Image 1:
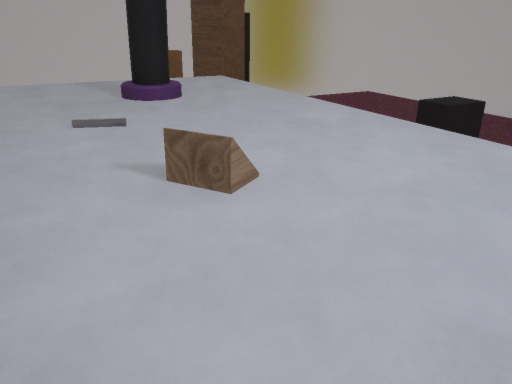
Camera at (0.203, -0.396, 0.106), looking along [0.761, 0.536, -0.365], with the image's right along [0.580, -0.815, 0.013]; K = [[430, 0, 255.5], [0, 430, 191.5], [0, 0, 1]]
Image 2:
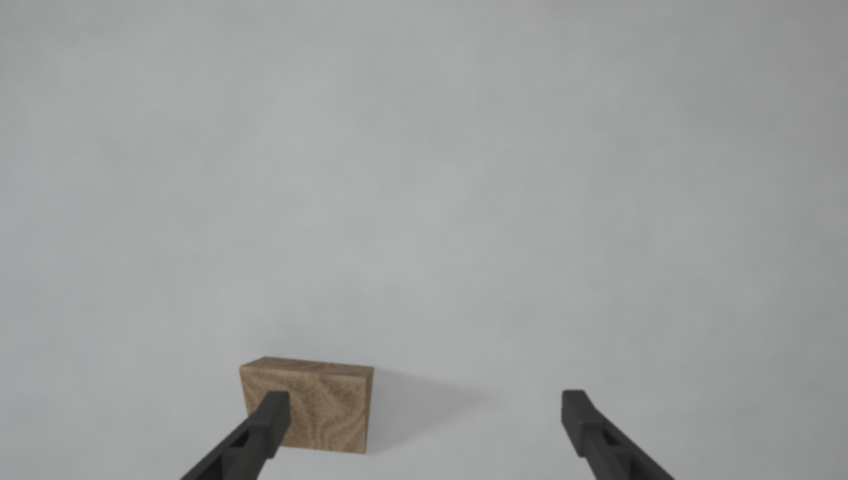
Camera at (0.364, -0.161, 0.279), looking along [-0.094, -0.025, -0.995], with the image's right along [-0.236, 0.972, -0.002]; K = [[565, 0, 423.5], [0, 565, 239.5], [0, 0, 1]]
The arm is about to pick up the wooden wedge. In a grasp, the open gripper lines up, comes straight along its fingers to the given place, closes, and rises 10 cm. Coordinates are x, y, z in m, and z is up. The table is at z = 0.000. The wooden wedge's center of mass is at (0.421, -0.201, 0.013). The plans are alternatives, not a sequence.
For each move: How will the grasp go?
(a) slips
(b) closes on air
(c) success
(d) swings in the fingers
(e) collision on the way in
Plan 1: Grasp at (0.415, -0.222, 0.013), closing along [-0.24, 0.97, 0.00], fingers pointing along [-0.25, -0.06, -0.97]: e
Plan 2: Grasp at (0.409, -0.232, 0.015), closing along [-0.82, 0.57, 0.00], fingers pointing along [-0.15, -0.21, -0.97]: a
